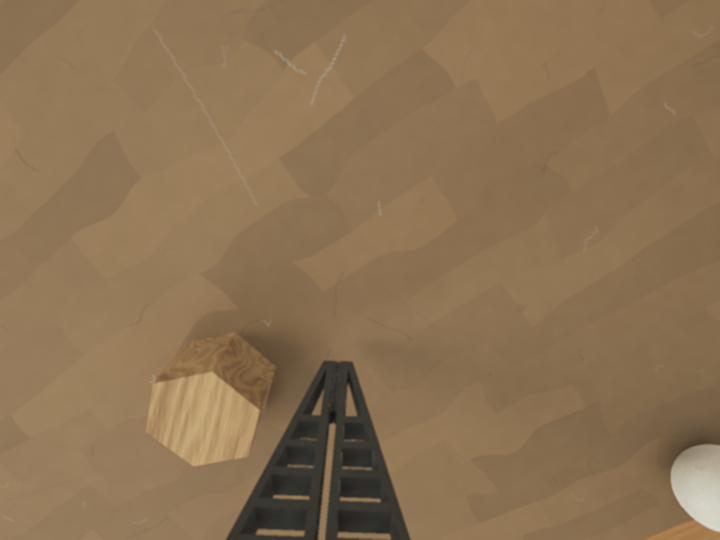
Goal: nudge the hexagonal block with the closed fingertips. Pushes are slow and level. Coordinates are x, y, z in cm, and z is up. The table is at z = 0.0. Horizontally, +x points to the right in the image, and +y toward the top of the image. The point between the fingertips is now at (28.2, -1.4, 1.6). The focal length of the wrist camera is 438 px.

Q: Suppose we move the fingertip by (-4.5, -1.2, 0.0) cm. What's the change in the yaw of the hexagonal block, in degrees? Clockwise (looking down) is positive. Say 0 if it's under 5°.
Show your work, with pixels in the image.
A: The push goes from (338, 367) to (228, 391).
In the image, it goes mostly left.
The center of mass is at (214, 397).
The push's line passes through the center of mass.
Pushing left, through the center of mass, slides it with almost no turn.
Answer: 0
